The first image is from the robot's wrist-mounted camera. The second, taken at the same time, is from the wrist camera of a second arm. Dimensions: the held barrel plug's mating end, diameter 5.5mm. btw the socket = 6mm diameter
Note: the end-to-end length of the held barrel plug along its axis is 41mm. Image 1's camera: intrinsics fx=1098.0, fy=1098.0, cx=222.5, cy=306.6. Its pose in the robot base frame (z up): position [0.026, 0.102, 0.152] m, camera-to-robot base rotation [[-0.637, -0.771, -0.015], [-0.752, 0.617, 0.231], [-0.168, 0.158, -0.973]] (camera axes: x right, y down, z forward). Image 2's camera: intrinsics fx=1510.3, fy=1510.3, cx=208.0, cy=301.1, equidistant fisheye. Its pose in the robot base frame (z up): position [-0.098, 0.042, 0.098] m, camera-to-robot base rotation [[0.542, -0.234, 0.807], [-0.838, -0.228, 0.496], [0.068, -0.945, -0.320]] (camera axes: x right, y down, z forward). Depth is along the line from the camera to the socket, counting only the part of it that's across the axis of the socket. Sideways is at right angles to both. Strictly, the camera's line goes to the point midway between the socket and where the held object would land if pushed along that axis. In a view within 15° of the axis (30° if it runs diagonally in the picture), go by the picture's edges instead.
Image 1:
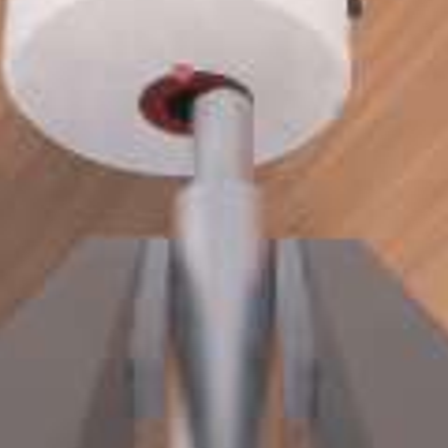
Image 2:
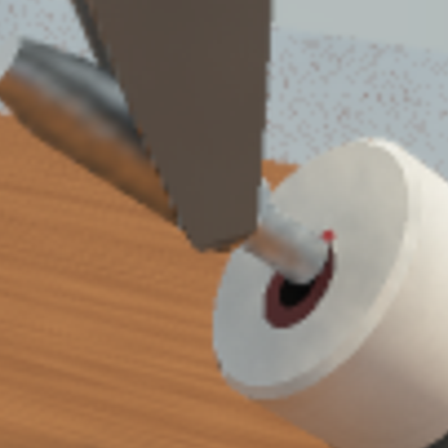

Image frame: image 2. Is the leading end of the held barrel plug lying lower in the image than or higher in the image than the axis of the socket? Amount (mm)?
higher, 2.7 mm
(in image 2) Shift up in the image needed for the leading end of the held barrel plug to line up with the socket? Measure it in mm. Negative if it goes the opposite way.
-2.7
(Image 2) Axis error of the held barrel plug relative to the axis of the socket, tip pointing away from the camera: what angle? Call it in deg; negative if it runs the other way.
0
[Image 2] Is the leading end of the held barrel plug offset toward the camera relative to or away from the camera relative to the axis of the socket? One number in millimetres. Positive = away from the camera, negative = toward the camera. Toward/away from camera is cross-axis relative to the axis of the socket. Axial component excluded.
-3.1
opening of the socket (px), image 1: (196, 105)
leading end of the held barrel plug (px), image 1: (222, 100)
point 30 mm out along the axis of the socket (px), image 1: (193, 407)
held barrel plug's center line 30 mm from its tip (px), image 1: (222, 413)
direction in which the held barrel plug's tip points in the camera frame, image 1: [0.00, -0.92, 0.40]
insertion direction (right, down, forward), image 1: [0.00, -0.92, 0.40]
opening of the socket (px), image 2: (298, 283)
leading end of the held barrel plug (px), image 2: (314, 264)
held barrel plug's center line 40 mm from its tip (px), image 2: (14, 67)
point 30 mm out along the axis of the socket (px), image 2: (83, 145)
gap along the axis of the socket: 1.6 mm
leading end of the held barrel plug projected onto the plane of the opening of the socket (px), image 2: (325, 271)
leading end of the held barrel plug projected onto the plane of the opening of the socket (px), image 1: (222, 85)
